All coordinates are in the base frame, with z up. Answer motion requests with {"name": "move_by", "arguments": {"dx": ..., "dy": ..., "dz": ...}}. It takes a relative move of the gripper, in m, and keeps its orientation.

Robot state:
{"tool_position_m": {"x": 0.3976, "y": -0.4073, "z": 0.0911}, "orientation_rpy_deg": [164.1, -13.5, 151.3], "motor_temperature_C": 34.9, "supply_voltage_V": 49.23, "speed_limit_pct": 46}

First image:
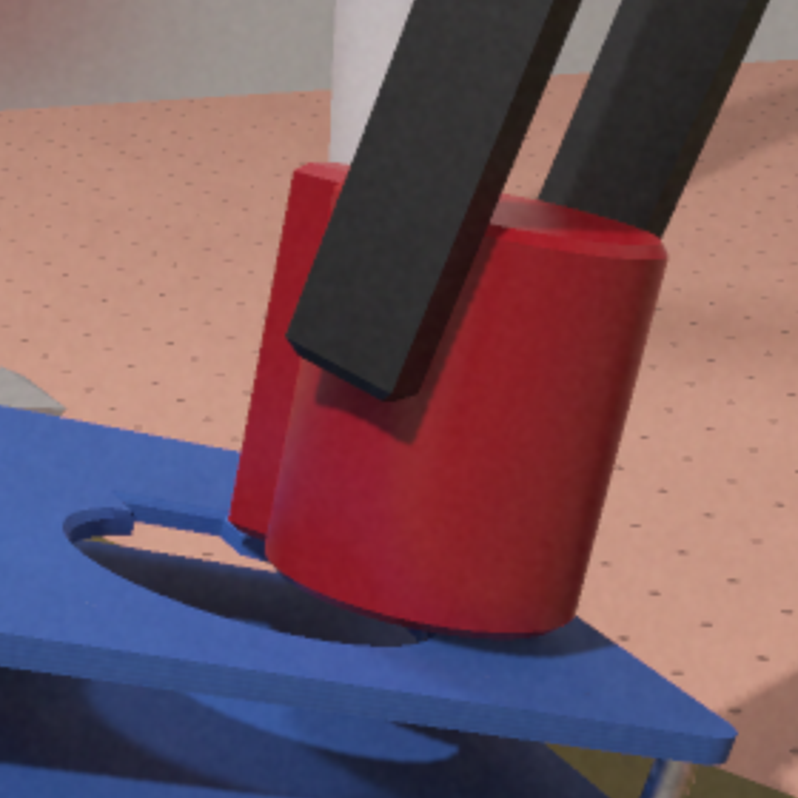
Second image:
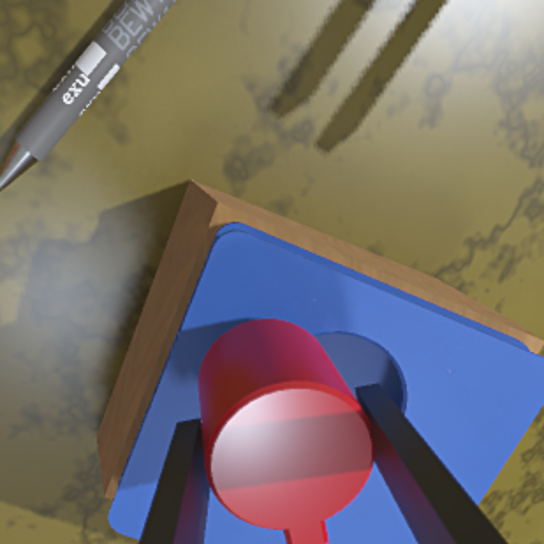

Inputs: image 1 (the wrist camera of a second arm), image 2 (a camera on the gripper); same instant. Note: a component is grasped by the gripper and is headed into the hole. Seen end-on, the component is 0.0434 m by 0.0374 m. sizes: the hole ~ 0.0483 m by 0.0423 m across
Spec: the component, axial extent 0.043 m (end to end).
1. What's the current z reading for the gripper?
0.0911 m
